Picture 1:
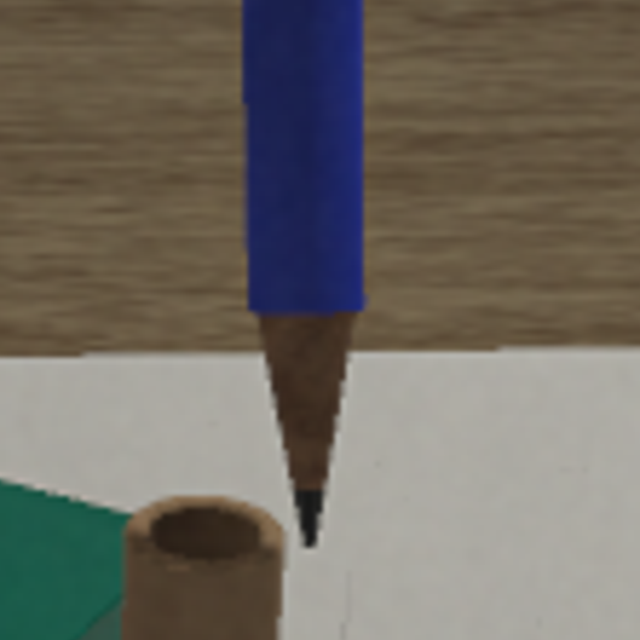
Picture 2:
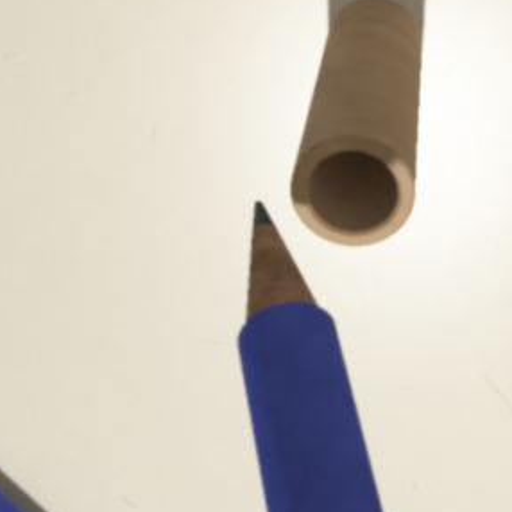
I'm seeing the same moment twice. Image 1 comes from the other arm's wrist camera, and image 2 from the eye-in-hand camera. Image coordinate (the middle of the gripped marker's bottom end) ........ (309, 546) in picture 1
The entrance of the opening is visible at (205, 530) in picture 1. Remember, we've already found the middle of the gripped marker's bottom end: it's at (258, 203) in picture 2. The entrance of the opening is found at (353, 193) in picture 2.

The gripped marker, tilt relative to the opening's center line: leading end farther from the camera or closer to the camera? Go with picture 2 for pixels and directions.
Closer
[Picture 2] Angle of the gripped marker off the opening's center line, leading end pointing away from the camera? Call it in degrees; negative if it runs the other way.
-12
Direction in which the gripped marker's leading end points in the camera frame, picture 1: [0.01, 0.97, 0.24]
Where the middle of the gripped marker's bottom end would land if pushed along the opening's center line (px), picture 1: (308, 563)
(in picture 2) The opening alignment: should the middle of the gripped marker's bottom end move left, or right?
Right
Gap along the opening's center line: 2.1 mm
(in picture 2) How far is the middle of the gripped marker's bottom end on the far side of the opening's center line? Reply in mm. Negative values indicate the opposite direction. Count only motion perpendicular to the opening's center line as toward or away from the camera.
+3.7
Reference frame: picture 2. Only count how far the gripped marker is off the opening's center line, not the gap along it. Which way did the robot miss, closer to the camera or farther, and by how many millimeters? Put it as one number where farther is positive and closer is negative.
+3.7 mm
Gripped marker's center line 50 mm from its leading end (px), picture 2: (322, 498)
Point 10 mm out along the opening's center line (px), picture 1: (209, 448)
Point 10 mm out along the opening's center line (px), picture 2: (348, 226)
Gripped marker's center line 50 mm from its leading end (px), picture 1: (302, 68)
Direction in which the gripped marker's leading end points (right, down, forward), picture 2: [-0.30, -0.67, 0.68]
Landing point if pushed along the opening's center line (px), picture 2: (260, 196)
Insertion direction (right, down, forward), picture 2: [-0.07, -0.47, 0.88]
